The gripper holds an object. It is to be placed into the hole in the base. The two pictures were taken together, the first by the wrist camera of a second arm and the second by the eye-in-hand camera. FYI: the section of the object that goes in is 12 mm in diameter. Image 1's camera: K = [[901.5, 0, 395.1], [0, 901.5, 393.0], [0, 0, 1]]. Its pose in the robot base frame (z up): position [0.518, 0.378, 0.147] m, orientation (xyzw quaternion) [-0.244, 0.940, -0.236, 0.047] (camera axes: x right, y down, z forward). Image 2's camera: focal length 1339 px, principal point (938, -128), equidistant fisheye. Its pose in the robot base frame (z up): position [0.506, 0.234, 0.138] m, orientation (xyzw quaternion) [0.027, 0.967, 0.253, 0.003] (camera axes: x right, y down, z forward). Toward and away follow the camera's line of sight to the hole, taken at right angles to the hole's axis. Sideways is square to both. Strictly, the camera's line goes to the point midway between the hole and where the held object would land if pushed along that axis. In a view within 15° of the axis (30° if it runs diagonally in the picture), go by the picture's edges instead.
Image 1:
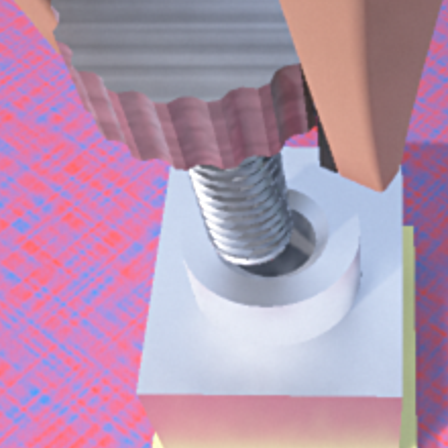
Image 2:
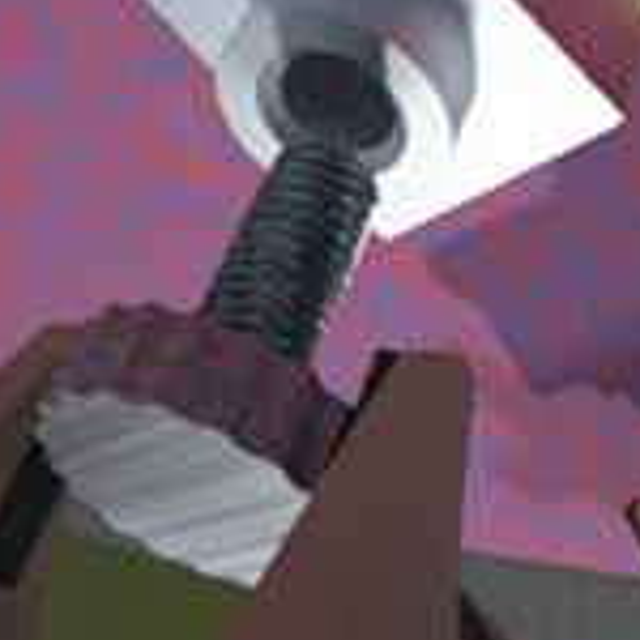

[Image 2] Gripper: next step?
Move the object 0.3 cm to the left and 0.3 cm toward the viewer. Then push it straight in.
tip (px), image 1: (251, 231)
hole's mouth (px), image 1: (270, 232)
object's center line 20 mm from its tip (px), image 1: (226, 130)
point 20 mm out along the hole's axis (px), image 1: (255, 133)
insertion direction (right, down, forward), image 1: [-0.03, 0.47, 0.88]
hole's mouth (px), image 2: (330, 115)
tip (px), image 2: (328, 179)
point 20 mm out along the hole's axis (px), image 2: (259, 252)
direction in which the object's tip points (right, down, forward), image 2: [0.00, -0.52, 0.85]
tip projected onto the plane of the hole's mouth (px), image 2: (344, 147)
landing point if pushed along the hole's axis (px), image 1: (255, 253)
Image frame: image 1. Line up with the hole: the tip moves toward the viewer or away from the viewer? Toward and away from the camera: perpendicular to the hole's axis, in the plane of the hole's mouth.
away
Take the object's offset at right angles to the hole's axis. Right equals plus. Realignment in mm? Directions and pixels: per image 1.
3 mm
